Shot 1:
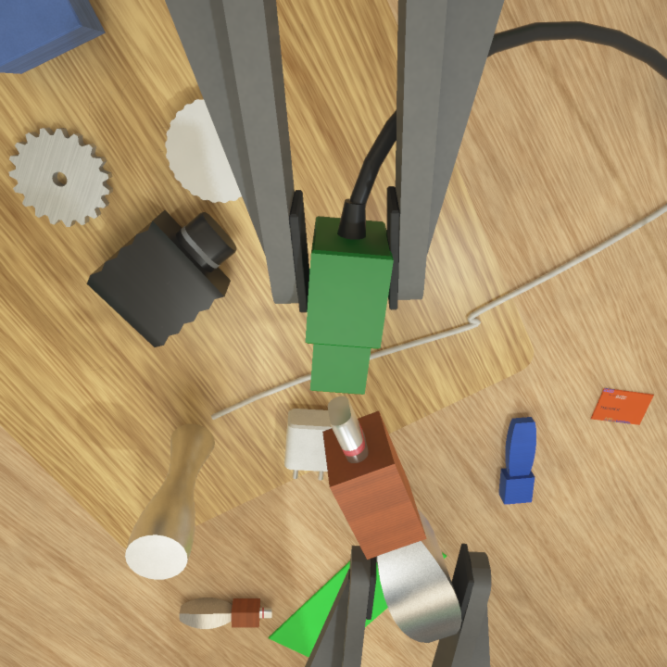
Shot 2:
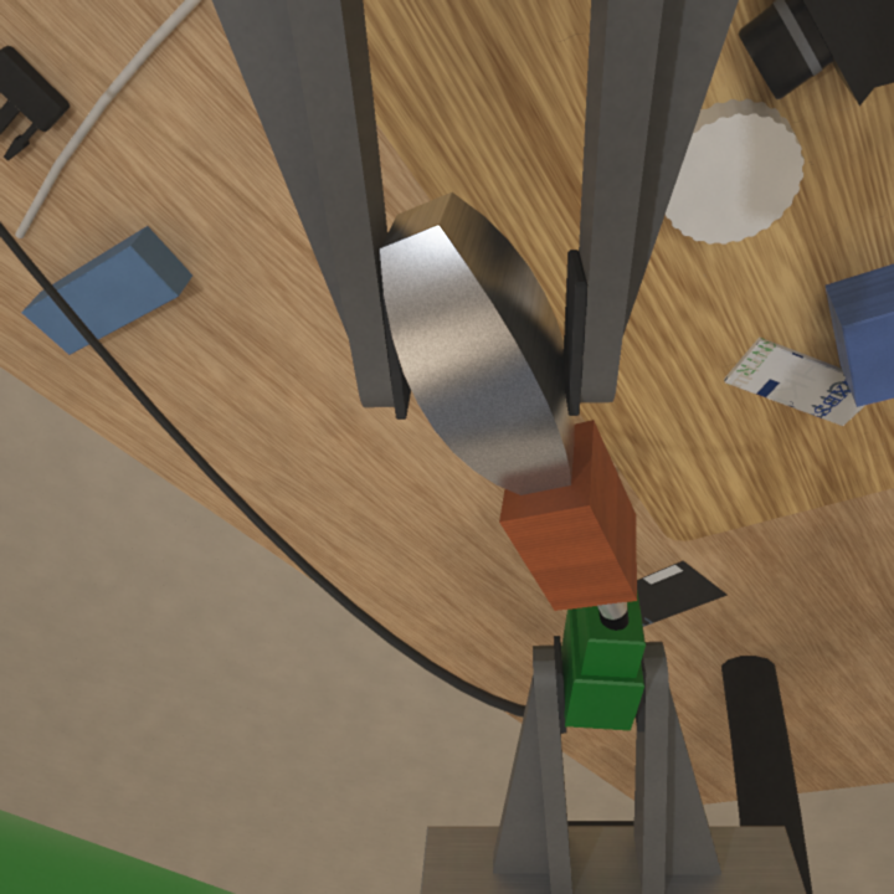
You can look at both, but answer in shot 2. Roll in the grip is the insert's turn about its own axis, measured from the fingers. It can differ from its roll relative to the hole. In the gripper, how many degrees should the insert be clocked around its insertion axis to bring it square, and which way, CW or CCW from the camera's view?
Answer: 8.4° CCW
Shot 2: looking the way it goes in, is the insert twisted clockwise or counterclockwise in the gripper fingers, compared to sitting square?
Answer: clockwise
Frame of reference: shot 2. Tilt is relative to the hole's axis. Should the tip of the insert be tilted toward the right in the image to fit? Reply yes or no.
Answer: no
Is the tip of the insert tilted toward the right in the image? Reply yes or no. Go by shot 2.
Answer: yes
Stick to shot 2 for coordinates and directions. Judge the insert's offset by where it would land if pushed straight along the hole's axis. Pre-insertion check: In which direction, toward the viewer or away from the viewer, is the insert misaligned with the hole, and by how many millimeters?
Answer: Toward the viewer, 3.6 mm
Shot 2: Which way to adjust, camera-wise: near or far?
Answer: Far.
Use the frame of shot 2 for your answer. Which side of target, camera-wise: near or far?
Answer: Near.
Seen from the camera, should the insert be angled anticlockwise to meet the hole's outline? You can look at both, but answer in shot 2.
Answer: Yes
